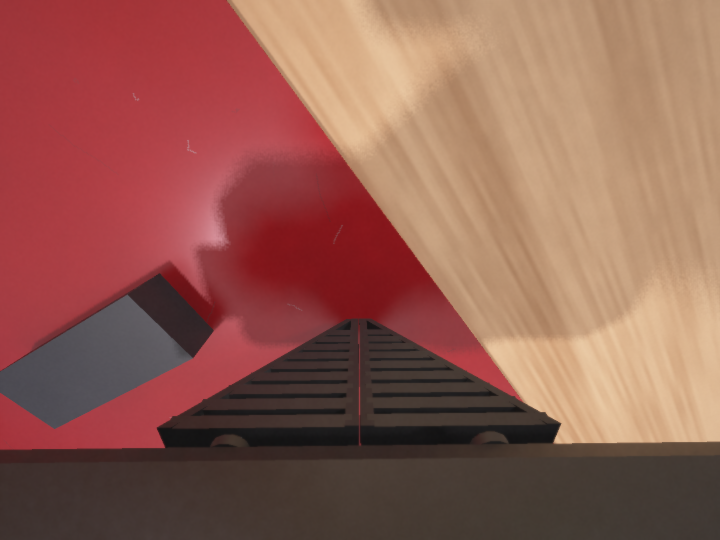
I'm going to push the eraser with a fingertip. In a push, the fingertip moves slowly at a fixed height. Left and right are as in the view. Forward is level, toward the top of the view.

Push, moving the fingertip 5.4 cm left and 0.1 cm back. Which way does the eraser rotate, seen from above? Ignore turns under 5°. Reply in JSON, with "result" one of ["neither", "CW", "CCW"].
{"result": "neither"}

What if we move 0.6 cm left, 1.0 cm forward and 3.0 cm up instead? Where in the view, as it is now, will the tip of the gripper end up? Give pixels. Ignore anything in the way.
[329, 391]

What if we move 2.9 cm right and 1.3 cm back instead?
[447, 370]
